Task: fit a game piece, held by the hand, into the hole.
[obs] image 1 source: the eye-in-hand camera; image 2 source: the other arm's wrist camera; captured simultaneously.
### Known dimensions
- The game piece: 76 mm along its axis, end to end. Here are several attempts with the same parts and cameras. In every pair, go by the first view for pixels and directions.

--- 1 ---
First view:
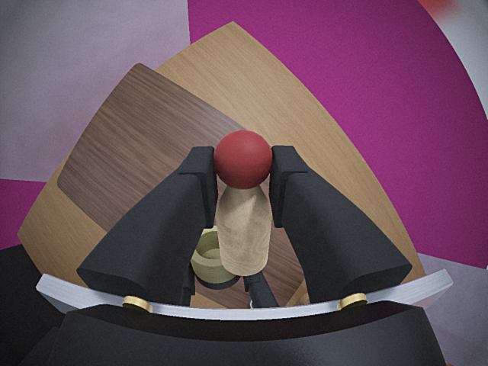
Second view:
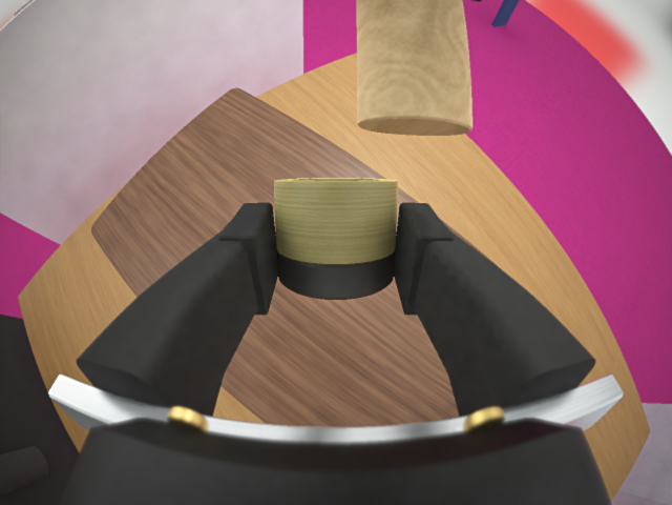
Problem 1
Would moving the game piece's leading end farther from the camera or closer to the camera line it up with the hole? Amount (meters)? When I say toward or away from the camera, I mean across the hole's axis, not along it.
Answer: Farther, 0.025 m
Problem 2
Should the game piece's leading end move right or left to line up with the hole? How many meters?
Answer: Left, 0.019 m
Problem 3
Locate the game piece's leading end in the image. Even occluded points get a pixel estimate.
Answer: [244, 257]
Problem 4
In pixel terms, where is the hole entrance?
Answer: [214, 244]
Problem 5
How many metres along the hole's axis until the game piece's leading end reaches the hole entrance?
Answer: 0.014 m

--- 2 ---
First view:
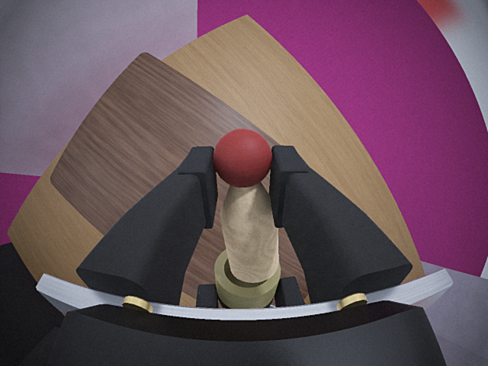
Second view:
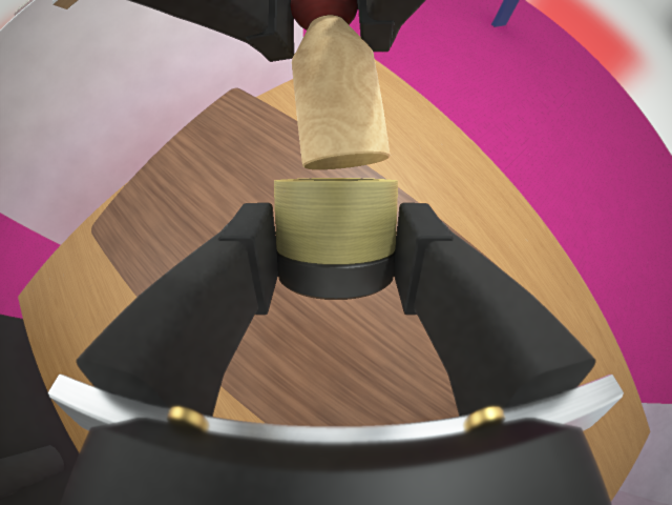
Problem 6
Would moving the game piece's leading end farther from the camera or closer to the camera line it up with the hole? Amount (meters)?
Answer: Farther, 0.001 m
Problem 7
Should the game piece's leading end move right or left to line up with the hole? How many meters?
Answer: Left, 0.004 m
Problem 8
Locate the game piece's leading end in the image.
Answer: [254, 264]
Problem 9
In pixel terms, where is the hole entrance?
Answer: [247, 267]
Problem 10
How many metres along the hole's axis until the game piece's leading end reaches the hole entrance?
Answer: 0.005 m
